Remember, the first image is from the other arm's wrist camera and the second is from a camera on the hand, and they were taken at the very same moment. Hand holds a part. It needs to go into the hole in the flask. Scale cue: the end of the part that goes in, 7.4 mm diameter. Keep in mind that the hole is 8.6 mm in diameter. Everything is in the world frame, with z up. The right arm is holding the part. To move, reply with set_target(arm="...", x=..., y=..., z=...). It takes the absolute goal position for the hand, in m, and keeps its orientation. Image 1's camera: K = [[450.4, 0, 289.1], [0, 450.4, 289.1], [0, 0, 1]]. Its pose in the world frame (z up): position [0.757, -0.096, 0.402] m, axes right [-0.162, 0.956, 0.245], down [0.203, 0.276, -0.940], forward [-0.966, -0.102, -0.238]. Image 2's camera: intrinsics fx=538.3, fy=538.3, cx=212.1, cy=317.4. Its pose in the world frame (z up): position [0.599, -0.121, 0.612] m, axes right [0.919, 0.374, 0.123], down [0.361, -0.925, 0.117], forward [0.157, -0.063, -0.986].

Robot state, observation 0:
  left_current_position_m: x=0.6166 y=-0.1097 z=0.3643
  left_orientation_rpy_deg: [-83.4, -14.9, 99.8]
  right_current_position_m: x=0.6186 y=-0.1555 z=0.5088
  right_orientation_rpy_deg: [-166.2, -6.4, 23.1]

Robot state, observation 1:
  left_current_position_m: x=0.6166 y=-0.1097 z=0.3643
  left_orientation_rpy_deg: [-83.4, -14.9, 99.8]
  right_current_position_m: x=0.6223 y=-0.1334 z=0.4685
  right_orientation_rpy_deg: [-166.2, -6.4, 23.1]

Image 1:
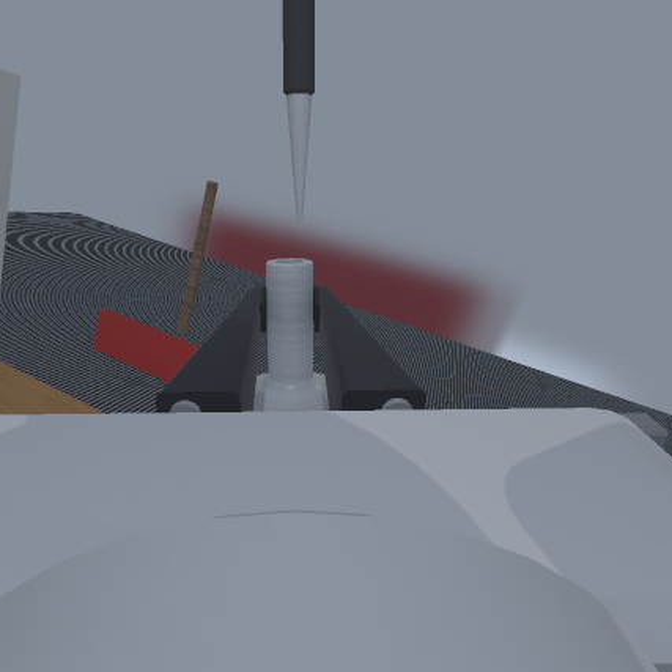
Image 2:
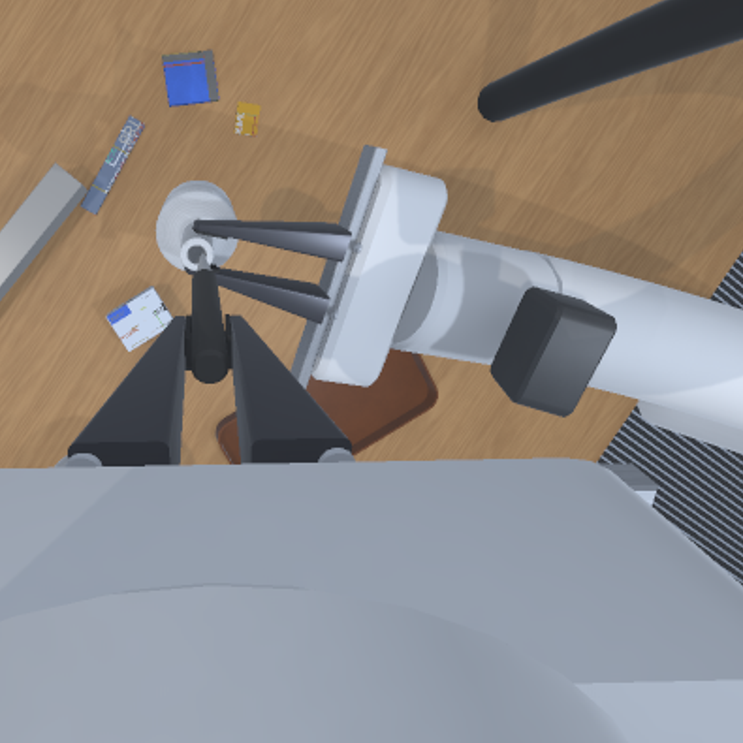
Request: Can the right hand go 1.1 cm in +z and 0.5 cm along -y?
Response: set_target(arm="right", x=0.6223, y=-0.1384, z=0.4795)
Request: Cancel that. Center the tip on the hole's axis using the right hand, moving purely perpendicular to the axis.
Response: set_target(arm="right", x=0.6210, y=-0.1368, z=0.4676)
